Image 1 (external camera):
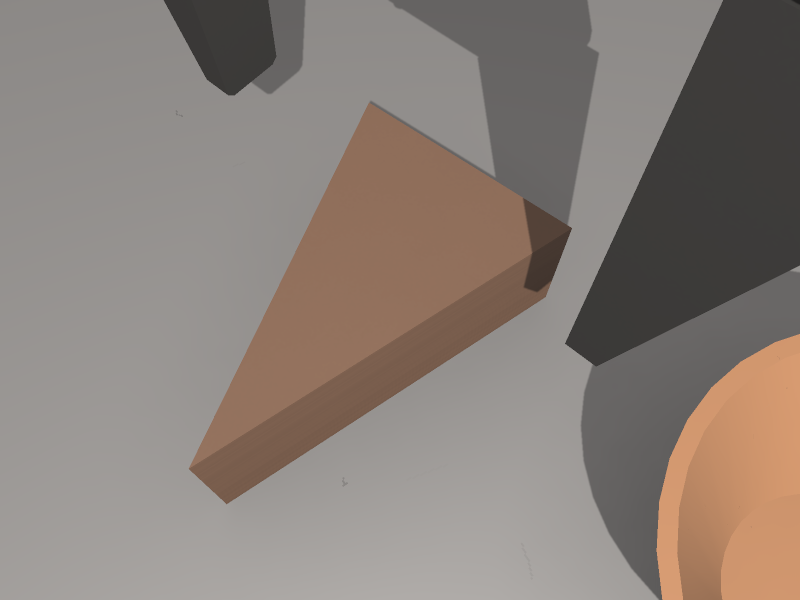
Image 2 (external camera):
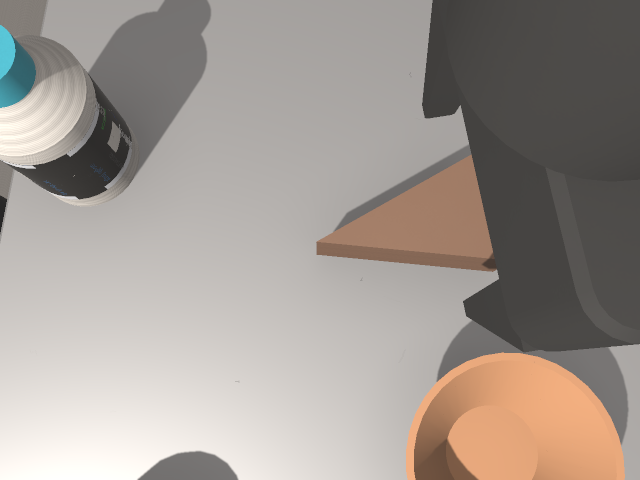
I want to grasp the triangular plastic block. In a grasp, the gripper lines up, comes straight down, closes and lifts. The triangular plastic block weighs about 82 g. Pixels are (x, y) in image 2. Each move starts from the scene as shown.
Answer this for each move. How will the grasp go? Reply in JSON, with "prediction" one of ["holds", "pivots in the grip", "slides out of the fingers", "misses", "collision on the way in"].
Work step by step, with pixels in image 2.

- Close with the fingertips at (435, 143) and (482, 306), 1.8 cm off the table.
Way in: clear.
The fingers overlap it by 1.7 cm from their tips.
Width at the pads: 5.2 cm
Once gripped, the pads press on it about 20° from head-on.
Weight: about 82 g
Center of mass: (430, 224), 1.4 cm horizontally from the middle of where it's gripped
The pads can hold that.
Answer: {"prediction": "holds"}

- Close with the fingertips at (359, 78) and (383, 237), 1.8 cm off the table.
Way in: a finger hits the triangular plastic block at (376, 242).
Answer: {"prediction": "collision on the way in"}

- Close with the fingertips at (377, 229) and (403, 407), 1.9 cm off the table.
Way in: a finger hits the bowl at (421, 420).
Answer: {"prediction": "collision on the way in"}

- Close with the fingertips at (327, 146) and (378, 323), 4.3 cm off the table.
Way in: clear.
Between the pads: nothing. They close 0.8 cm short of it.
Answer: {"prediction": "misses"}

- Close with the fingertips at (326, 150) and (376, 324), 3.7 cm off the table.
Way in: clear.
Between the pads: nothing. They close 0.2 cm short of it.
Answer: {"prediction": "misses"}
